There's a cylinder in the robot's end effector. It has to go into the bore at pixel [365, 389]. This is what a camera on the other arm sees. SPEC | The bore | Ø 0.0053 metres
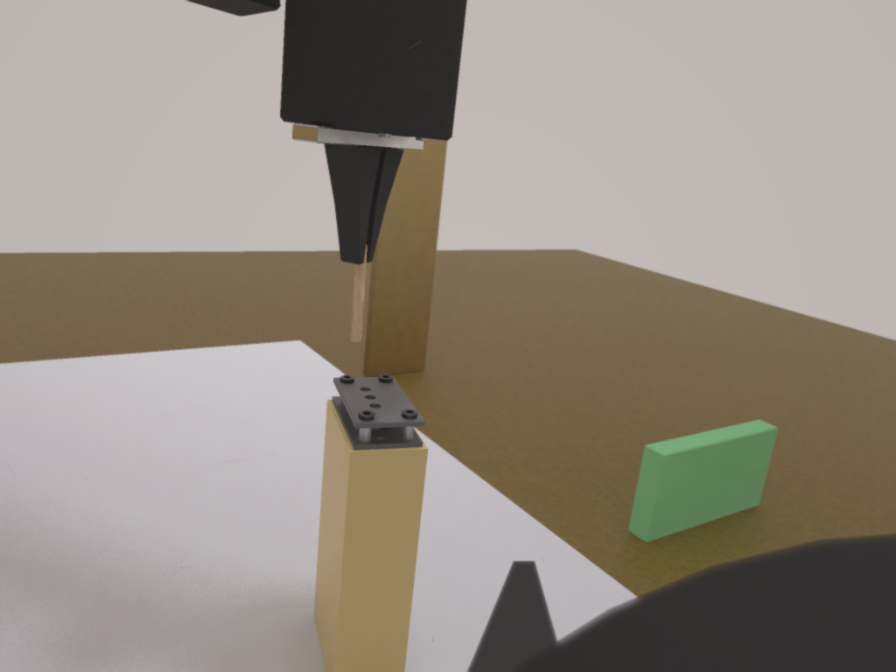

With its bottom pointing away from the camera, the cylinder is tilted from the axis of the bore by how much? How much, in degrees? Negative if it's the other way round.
1

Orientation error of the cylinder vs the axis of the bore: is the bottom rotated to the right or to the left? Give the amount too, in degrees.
Right, 1°
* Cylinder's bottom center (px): (356, 340)
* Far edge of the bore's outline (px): (365, 387)
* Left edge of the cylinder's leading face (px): (351, 340)
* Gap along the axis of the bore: 22.5 mm
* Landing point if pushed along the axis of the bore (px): (352, 386)
